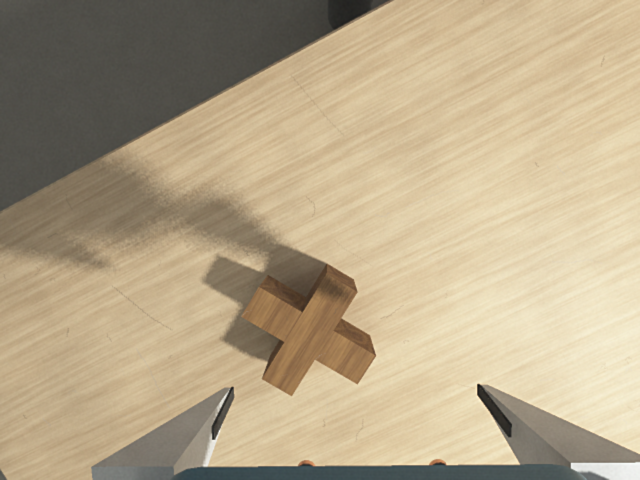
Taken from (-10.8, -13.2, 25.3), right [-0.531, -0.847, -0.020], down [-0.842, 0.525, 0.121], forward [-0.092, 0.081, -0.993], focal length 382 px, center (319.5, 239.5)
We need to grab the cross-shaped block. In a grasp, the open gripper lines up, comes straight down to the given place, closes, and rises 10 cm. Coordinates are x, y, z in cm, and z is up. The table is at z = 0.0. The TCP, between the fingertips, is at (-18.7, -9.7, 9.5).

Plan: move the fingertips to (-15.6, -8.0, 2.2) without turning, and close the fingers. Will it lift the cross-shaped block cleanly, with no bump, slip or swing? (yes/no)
yes

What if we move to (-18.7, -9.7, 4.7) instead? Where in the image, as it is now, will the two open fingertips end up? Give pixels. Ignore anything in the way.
(255, 348) and (443, 345)

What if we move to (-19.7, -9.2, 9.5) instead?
(237, 415) and (478, 412)

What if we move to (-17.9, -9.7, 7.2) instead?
(236, 355) and (450, 352)

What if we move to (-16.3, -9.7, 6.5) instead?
(222, 323) and (430, 320)
